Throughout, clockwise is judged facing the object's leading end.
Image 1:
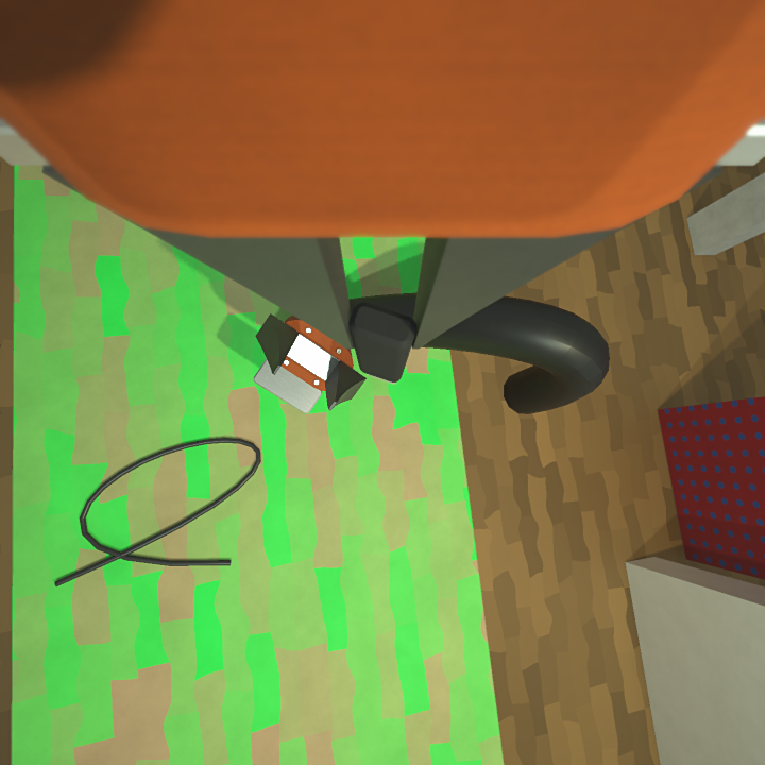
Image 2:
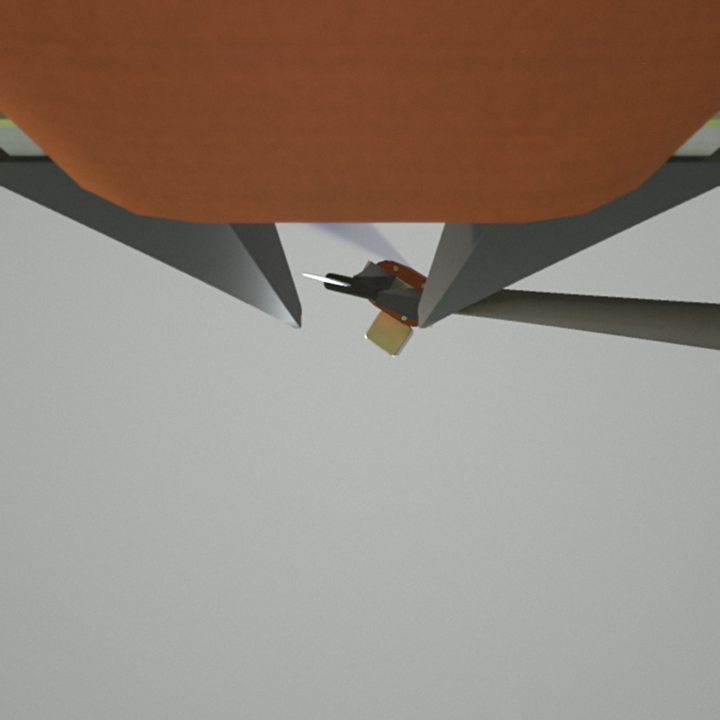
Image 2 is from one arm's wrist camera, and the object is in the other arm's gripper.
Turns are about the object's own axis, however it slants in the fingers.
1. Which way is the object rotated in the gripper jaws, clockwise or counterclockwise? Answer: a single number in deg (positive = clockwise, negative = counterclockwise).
-18.9

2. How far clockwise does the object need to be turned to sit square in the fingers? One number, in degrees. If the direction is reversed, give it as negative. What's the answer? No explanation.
18.9
